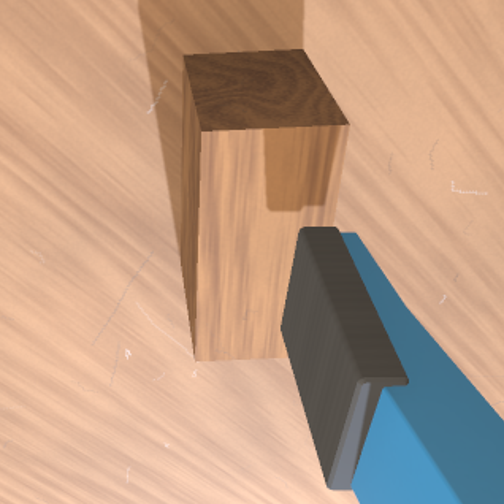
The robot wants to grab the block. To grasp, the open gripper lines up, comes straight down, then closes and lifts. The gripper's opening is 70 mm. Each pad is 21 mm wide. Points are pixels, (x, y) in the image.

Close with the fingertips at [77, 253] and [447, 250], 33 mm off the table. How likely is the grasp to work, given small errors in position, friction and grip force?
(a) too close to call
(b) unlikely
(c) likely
a
